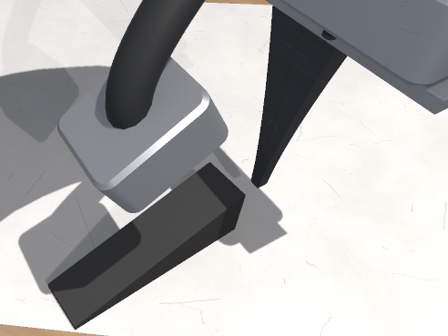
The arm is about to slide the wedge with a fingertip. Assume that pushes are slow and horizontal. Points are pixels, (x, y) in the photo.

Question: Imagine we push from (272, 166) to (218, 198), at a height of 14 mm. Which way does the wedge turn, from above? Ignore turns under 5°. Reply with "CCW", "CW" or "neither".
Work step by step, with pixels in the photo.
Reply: In the photo, it goes mostly left.
The center of mass is at (167, 233). Projected to the push's height, it's at (168, 228).
The push's line passes through the center of mass.
Pushing left, through the center of mass, slides it with almost no turn.
Answer: neither
